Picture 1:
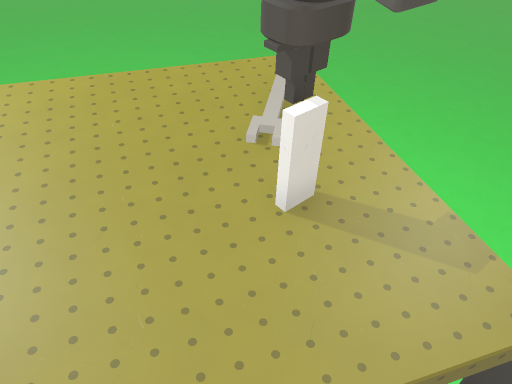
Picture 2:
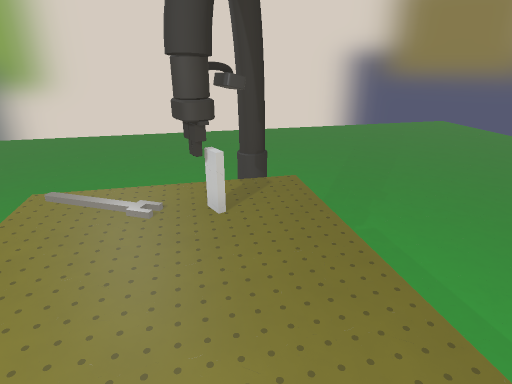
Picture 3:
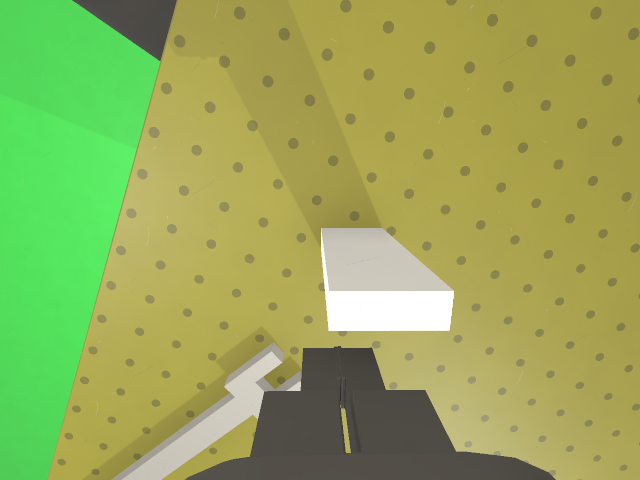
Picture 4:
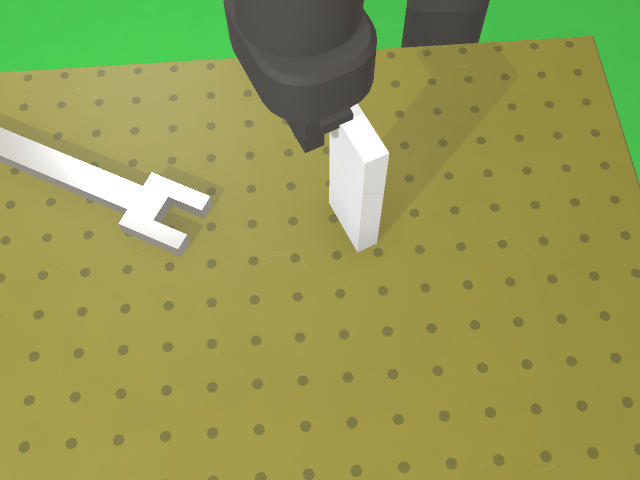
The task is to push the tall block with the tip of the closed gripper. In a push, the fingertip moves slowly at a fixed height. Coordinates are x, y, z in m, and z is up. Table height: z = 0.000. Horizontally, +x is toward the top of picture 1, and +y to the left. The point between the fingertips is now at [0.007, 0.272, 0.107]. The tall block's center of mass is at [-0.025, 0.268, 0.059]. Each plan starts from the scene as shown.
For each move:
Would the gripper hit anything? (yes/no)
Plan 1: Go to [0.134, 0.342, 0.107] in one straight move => no
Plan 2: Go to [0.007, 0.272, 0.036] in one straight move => yes
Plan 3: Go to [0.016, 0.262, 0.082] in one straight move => no
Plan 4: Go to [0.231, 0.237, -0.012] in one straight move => yes
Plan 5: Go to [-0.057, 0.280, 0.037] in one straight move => yes
